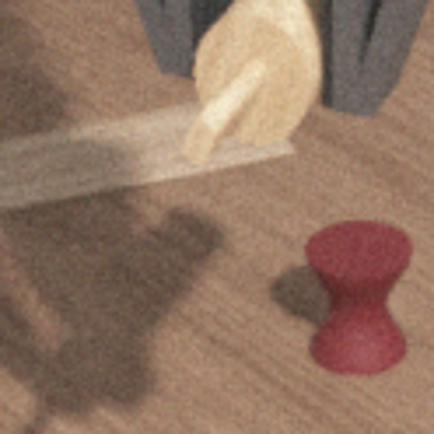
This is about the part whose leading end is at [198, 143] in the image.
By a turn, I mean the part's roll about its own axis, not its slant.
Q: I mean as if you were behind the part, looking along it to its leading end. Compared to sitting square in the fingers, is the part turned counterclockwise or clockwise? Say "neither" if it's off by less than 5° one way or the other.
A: counterclockwise
